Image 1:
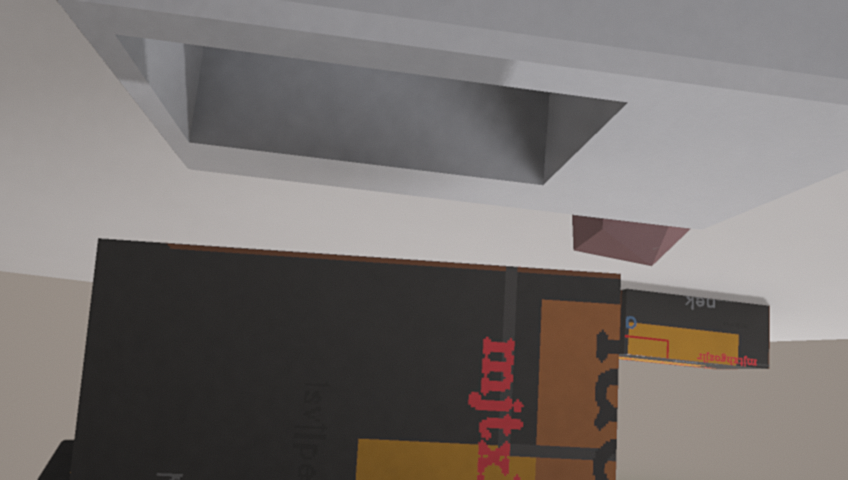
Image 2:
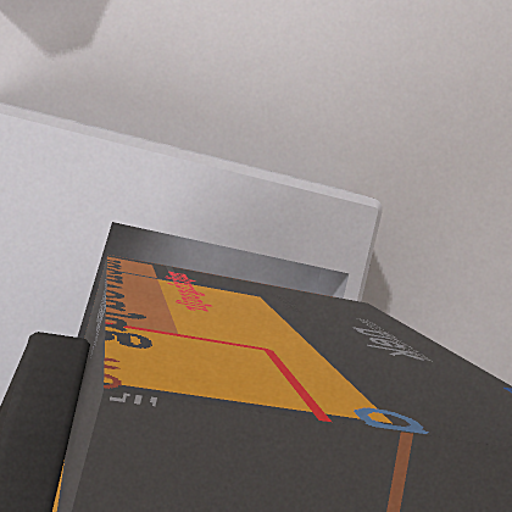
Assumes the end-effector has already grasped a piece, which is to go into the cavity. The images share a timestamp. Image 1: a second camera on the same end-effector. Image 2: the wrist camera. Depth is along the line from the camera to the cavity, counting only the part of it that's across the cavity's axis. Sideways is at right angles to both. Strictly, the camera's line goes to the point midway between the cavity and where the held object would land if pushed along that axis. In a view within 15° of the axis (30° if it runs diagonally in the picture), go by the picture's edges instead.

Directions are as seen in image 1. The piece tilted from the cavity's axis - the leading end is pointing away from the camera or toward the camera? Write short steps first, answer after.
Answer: Leading end at [366, 272]
20 mm back along its center line: [354, 446]
If it were straight, that would be at [347, 447]
The difference has a component of 0.8 px away from the camera
At about 0.86 px/mm, that's 0.8 / 0.86 = 0.9 mm
Its tail end leans asin(0.9 / 20) = 3° that way, so its leading end points toward the camera
Answer: Toward
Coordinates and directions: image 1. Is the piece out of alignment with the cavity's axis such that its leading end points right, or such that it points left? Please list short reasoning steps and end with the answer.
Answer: Leading end at [366, 272]
20 mm back along its center line: [354, 446]
If it were straight, that would be at [347, 447]
The difference has a component of 6.9 px right
At about 8.86 px/mm, that's 6.9 / 8.86 = 0.8 mm
Its tail end leans asin(0.8 / 20) = 2° that way, so its leading end points left
Answer: Left
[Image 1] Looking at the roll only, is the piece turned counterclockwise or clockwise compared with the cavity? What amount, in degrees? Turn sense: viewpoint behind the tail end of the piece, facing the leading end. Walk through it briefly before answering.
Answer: Across its leading end, its midline runs from [148, 257] to [575, 286]
Matched to the cavity, that would run from [147, 257] to [574, 286]
So it's rolled about 1° counterclockwise
Answer: 1 deg counterclockwise
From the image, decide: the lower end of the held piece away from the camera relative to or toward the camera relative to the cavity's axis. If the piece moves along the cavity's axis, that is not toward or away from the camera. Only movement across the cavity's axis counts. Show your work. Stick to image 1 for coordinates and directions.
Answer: Image 1: leading end at [366, 272], cavity at [373, 125]
Image 2: leading end at [223, 369], cavity at [214, 331]
Let g be the gap along the axis, d the offset away from image 1's camera, and s the offset to the right in image 1
s ≈ 1.1 mm
In image 1 it looks 16.9 mm out along the axis: 0.94 g + 0.34 d = 16.9
In image 2 it looks 6.4 mm out along the axis: 0.32 g - 0.67 d - 0.67 s = 6.4
Solving: g = 18.6 mm, d = -1.8 mm
Answer: Toward
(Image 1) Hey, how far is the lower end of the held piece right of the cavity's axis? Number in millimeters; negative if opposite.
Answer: 1.1
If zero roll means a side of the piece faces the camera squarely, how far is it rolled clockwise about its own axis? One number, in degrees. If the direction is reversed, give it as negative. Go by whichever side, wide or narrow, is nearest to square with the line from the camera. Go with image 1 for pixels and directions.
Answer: 0
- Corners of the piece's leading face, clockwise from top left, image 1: [97, 237], [621, 273], [543, 294], [183, 271]
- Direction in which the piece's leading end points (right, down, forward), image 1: [0.06, -0.99, 0.13]
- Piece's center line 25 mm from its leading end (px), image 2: [248, 418]
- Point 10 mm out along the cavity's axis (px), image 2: [222, 346]
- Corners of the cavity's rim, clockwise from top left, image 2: [112, 221], [349, 273], [310, 434], [58, 397]
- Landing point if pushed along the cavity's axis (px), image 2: [207, 338]
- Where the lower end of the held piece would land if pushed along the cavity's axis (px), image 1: [383, 122]
